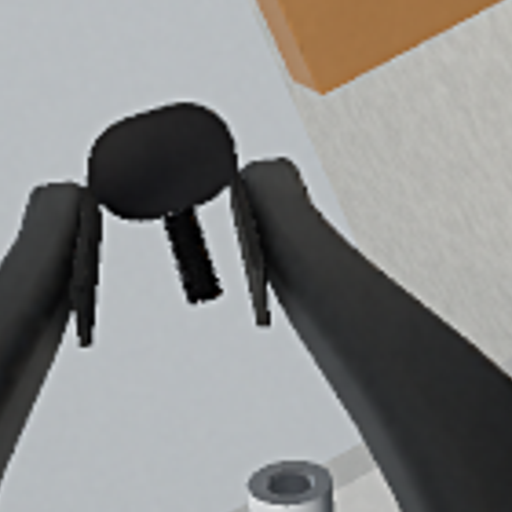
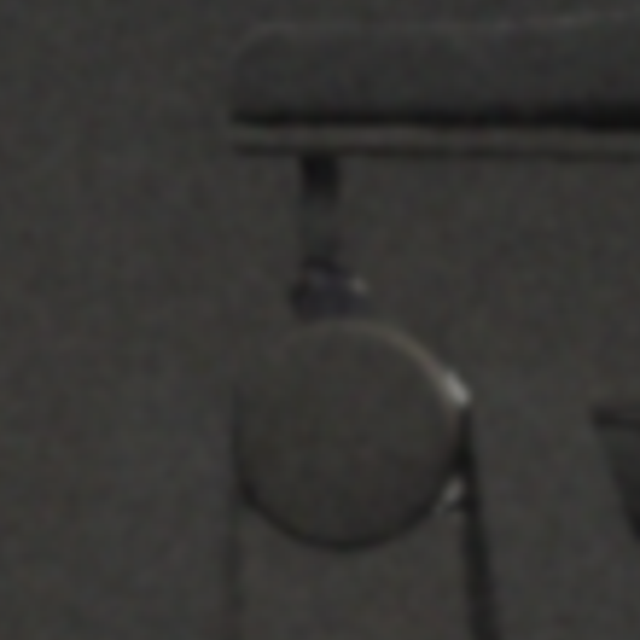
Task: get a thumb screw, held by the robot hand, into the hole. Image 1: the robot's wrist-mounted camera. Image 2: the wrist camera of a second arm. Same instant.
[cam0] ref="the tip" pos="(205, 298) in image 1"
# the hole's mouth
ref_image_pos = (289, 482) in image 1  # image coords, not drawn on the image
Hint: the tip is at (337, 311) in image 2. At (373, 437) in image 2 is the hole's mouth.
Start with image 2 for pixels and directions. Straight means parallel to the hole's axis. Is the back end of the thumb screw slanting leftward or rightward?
It slants leftward.

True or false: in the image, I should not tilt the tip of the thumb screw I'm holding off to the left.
False

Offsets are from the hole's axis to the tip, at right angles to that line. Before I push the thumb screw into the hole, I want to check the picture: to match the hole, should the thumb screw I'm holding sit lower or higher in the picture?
lower

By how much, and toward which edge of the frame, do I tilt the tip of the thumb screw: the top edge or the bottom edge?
11° toward the top edge

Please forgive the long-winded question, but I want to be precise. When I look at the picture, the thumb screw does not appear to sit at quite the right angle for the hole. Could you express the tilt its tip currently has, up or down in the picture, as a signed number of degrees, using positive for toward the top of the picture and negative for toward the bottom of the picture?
-11°

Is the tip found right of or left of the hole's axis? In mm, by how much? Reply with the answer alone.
left, 4 mm

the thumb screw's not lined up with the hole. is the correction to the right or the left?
to the right

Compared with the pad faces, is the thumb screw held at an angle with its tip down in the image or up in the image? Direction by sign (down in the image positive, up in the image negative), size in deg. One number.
11
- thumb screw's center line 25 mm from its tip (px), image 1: (147, 115)
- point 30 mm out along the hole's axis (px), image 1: (273, 281)
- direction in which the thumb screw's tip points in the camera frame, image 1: [0.30, 0.96, -0.01]
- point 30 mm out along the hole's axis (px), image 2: (400, 438)
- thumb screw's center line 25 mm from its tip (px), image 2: (304, 267)
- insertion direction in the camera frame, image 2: [-0.11, -0.06, -0.99]
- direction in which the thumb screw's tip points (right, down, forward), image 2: [0.07, 0.14, -0.99]
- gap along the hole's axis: 27 mm
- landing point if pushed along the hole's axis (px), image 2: (302, 288)
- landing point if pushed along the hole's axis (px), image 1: (224, 473)

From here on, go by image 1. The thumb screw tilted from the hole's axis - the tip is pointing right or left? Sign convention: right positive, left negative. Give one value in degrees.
11

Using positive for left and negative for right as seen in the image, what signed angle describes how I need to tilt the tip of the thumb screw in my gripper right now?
11°
